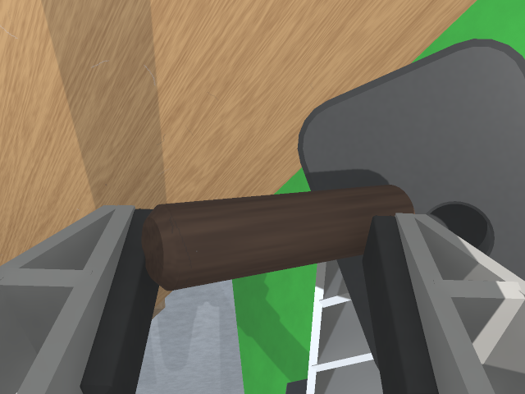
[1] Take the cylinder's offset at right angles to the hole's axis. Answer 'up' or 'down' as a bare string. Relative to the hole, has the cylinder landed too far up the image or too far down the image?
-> up
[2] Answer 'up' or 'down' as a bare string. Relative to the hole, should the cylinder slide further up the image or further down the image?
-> down
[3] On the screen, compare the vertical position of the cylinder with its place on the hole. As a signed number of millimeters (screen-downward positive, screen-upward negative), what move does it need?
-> +2.5 mm
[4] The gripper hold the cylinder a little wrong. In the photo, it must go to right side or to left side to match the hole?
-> Right side
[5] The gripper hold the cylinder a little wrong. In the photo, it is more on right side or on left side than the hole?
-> Left side
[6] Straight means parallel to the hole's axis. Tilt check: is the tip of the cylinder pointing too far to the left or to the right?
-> right
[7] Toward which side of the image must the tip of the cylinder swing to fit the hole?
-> Left
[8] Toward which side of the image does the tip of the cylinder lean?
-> Right
